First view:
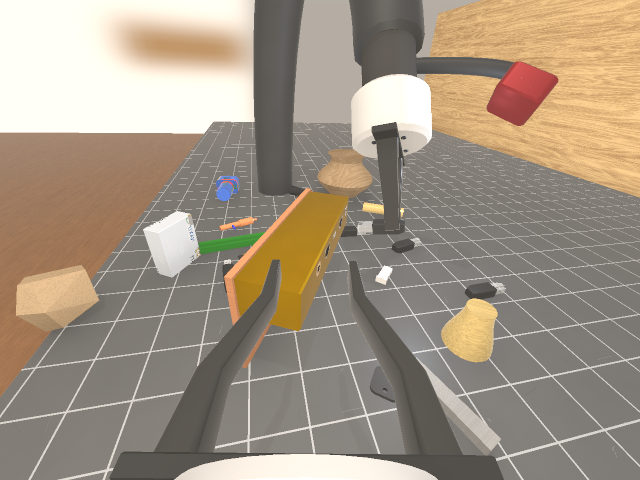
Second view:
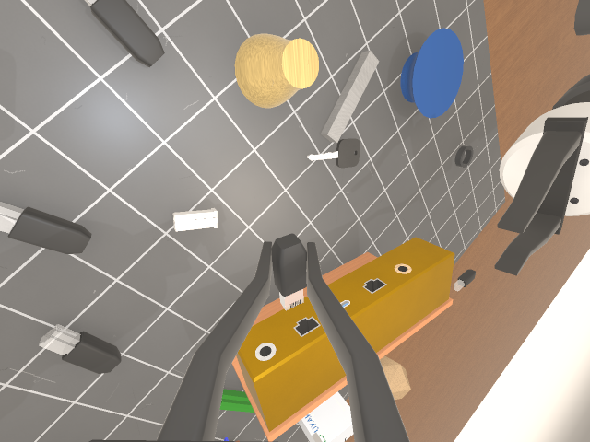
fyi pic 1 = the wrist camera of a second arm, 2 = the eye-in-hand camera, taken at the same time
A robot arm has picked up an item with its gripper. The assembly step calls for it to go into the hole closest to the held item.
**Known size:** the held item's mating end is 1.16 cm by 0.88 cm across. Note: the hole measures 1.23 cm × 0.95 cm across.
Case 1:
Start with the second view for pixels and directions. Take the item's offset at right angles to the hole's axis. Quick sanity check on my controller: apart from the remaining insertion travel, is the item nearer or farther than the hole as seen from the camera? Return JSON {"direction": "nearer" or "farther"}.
{"direction": "farther"}
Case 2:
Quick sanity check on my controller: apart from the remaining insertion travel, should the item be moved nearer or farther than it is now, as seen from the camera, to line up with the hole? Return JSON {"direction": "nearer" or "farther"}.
{"direction": "nearer"}
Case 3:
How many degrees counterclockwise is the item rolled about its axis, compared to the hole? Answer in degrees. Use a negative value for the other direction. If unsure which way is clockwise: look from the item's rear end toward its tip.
-4.2
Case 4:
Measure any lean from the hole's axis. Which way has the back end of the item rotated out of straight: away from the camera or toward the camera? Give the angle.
Toward the camera, 10.0°
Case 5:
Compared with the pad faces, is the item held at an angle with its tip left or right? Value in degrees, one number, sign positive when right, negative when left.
+3.3
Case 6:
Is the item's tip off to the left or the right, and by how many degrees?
The left, 4.7°
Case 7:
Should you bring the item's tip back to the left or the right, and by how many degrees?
The right, 4.7°
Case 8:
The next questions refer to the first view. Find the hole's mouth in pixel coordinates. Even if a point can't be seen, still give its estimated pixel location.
(340, 221)
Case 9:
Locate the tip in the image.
(358, 226)
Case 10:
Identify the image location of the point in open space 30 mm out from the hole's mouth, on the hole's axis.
(369, 226)
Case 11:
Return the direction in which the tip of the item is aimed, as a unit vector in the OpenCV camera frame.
[-0.95, -0.01, 0.31]
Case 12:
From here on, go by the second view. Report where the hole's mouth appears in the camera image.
(307, 326)
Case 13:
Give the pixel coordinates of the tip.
(292, 302)
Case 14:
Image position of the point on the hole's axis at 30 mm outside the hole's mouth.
(300, 287)
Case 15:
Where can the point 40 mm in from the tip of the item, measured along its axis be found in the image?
(288, 250)
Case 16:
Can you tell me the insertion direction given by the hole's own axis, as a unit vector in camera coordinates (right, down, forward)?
[0.14, 0.89, 0.44]
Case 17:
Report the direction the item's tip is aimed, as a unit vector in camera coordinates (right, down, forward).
[0.04, 0.81, 0.59]
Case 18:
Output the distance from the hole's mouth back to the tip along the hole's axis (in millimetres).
18.3 mm
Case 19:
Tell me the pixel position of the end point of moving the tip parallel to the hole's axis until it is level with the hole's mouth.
(296, 325)
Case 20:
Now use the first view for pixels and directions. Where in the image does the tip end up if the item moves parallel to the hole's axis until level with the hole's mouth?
(341, 223)
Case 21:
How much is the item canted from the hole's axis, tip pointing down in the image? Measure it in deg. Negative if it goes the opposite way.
+9.7
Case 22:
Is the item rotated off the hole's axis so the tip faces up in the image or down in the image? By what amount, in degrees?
down, 9.7°
